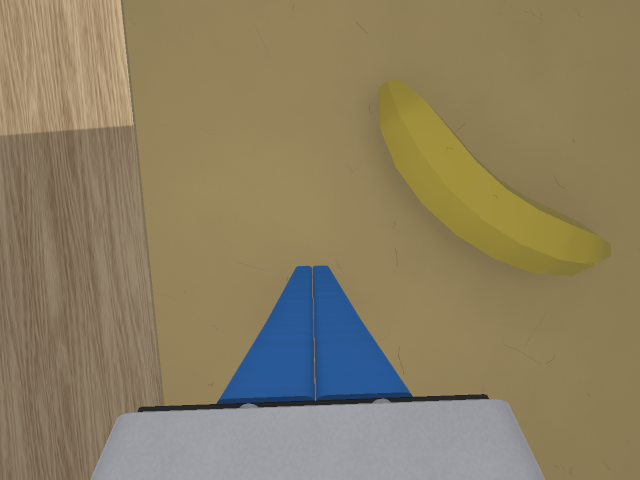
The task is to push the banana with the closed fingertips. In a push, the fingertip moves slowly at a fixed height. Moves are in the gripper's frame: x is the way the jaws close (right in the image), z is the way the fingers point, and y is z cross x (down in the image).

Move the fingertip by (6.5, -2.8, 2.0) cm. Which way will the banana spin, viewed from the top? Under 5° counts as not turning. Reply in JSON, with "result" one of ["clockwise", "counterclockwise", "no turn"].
{"result": "clockwise"}

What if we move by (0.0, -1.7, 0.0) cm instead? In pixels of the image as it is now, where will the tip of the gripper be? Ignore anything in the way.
(311, 241)

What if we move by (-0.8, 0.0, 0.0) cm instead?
(292, 273)

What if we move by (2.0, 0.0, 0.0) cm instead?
(358, 271)

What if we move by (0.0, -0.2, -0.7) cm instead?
(312, 281)
